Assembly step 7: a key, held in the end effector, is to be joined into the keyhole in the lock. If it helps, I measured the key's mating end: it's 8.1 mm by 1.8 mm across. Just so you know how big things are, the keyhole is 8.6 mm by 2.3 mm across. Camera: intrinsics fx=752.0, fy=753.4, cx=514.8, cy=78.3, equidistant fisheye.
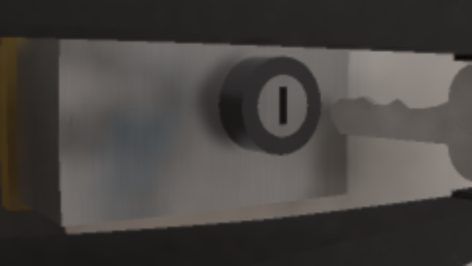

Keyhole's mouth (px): (283, 105)
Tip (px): (334, 112)
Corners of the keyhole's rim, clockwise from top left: (279, 87), (287, 87), (286, 124), (278, 124)
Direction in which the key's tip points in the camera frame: [-0.80, -0.02, 0.60]
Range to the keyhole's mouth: 17.4 cm
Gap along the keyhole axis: 25 mm
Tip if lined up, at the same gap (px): (355, 111)
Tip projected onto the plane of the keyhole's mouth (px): (262, 105)
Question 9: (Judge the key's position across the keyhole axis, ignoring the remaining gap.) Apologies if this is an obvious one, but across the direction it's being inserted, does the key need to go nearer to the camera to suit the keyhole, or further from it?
further
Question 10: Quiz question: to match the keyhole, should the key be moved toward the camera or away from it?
Away from it
